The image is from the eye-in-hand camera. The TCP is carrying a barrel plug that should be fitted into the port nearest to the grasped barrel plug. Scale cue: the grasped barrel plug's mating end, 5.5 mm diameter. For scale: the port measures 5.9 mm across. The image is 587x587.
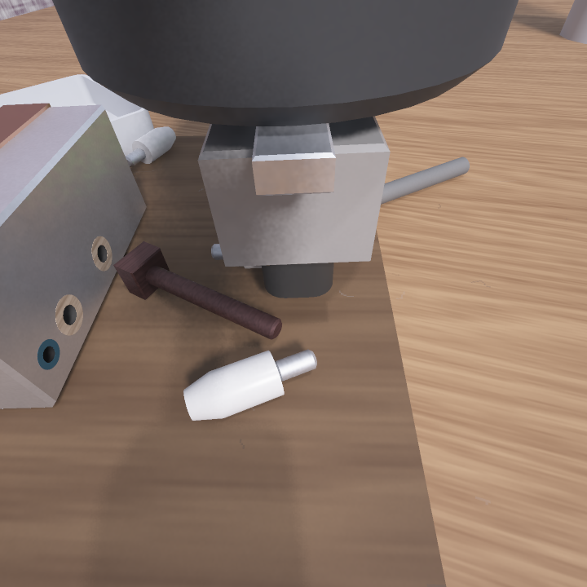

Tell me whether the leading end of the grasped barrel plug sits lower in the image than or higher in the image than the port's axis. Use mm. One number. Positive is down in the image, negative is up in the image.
0.8

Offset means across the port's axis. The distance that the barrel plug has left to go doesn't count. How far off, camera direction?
2.9 mm too far from the camera.

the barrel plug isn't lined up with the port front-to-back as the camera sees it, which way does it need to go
forward, toward the camera
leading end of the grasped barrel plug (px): [212, 252]
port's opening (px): [102, 253]
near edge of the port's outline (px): [97, 253]
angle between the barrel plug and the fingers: 90°
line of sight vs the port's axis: 60°
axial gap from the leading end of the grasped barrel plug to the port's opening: 36.5 mm
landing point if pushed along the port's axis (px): [107, 256]
